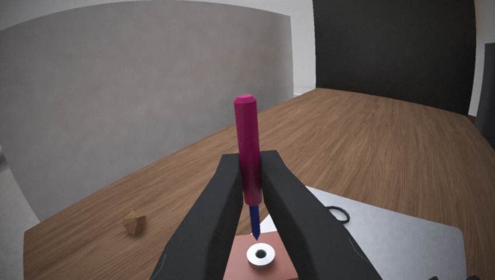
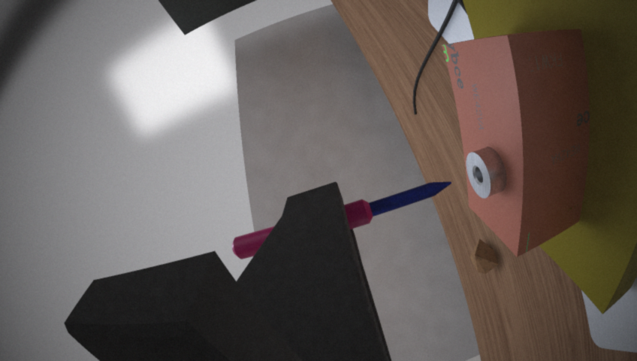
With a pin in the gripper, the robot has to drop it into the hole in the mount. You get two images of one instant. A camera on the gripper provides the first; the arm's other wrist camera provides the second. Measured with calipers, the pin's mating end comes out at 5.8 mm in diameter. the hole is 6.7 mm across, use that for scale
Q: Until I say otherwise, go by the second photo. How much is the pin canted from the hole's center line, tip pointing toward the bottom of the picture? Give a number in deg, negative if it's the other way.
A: 0
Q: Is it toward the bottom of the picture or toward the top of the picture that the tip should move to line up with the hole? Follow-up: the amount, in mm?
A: Down, 1 mm
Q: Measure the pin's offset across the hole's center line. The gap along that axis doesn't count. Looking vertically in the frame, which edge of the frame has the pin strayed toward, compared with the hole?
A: The top edge
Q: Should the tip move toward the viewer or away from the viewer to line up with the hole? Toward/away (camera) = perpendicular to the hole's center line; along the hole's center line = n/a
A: Toward
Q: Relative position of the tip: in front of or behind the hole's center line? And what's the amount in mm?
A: Behind, 5 mm
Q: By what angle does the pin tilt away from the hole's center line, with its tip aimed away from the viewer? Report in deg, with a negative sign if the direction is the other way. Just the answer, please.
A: 0
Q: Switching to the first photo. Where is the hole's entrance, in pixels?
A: (260, 253)
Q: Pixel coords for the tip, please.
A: (256, 240)
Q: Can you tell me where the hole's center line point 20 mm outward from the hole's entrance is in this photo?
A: (259, 236)
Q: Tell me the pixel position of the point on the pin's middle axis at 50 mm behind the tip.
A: (251, 182)
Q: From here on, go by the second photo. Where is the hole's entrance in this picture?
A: (477, 175)
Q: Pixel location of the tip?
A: (451, 182)
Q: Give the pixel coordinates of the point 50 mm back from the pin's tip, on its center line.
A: (335, 220)
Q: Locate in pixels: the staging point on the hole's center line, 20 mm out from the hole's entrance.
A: (434, 190)
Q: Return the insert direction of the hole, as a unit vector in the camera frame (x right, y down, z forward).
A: [0.95, -0.30, -0.11]
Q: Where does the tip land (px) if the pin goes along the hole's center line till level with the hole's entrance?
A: (472, 174)
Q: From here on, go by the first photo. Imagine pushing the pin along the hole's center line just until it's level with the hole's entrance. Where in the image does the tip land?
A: (257, 248)
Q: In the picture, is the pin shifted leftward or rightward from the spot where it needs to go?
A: It's shifted leftward.
